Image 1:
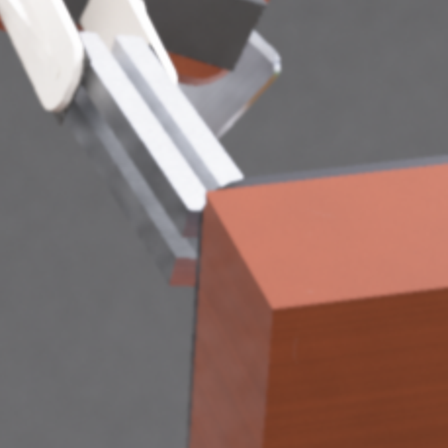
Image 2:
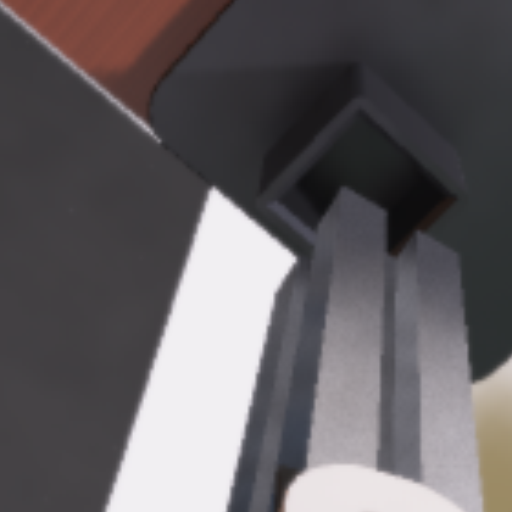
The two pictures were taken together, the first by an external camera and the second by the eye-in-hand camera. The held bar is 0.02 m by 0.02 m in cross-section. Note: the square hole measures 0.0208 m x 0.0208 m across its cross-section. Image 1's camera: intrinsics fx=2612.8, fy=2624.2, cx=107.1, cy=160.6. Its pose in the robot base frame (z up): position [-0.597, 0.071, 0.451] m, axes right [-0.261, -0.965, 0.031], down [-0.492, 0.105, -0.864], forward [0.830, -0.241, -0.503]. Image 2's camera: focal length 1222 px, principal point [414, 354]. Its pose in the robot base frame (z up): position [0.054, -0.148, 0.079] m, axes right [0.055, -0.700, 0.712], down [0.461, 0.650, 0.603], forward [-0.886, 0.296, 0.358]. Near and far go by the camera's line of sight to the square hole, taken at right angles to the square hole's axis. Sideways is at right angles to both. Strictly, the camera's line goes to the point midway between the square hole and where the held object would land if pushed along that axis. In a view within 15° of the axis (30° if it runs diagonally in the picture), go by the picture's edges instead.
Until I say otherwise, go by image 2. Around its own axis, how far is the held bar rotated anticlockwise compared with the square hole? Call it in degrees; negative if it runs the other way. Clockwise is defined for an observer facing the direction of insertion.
12
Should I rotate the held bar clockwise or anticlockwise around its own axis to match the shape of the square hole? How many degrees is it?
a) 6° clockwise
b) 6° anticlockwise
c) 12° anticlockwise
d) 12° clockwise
d
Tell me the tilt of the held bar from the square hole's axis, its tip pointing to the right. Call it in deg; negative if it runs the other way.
3
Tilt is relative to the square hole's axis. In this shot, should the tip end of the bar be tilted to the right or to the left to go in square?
It should be tilted to the left.
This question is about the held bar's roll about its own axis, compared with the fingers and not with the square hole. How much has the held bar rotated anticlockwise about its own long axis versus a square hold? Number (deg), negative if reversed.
-11
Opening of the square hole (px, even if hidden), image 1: [260, 321]
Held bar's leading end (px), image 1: [219, 249]
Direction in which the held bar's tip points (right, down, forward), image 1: [0.30, 0.46, -0.84]
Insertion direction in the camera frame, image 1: [0.26, 0.49, -0.83]
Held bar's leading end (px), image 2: [366, 272]
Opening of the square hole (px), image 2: [362, 201]
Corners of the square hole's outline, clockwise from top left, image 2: [360, 118], [447, 199], [365, 279], [277, 204]
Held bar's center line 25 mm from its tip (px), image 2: [360, 349]
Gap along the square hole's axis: 0.0305 m
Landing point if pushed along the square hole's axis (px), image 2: [362, 201]
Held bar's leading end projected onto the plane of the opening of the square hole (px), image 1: [260, 321]
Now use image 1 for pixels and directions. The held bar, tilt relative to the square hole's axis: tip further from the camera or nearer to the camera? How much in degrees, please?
1° nearer
